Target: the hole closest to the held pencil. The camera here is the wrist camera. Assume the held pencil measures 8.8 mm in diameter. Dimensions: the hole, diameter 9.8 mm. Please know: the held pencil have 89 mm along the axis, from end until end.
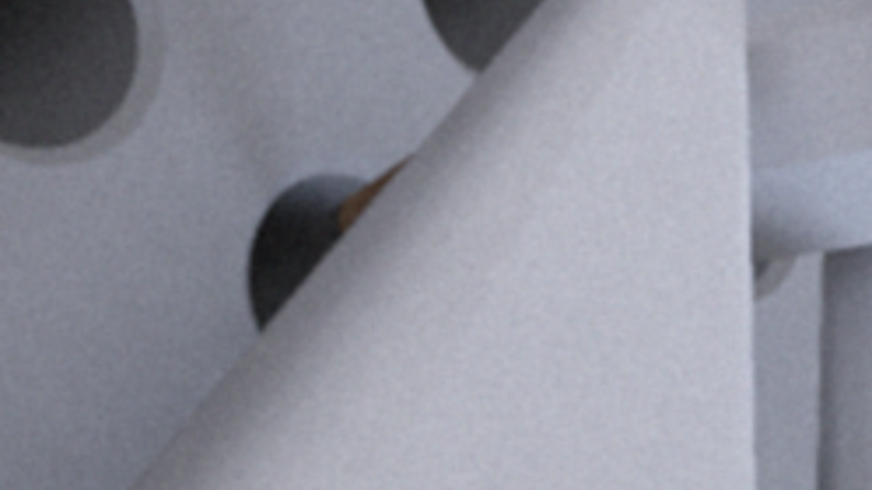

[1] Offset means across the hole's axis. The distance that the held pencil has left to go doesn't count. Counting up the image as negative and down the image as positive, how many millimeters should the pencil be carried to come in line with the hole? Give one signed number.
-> +2.3 mm
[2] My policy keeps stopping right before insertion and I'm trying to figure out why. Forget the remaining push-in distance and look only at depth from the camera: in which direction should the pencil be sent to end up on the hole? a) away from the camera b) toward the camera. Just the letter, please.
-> a
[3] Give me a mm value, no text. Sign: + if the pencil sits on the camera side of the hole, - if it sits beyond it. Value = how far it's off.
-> 2.5
